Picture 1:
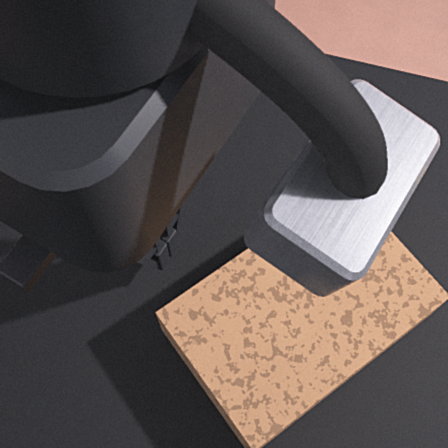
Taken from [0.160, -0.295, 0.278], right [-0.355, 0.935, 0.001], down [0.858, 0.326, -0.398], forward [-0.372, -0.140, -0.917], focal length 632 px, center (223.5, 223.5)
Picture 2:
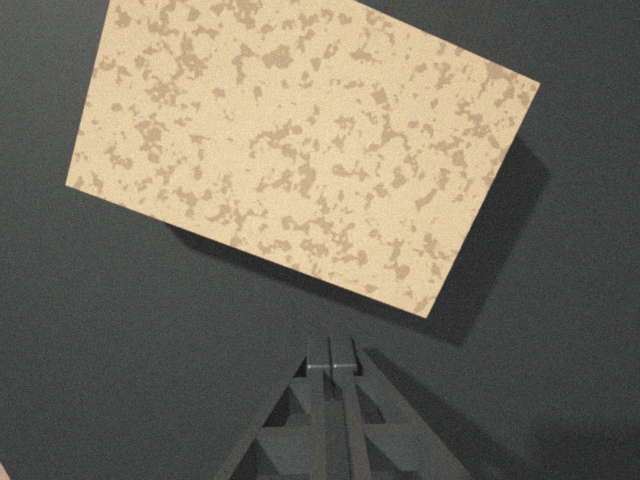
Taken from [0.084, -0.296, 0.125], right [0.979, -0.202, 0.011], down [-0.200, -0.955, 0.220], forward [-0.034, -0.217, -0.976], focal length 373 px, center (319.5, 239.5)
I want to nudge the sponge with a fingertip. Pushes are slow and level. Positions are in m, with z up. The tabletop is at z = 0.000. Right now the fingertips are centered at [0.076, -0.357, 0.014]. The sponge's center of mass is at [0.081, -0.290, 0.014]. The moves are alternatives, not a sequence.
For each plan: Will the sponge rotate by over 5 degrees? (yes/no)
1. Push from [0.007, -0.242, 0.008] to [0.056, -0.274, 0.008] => no
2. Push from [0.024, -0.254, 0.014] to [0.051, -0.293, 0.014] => yes
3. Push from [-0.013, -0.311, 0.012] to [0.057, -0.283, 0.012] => yes
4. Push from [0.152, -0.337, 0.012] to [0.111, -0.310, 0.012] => no
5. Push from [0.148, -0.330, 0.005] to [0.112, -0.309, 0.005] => no
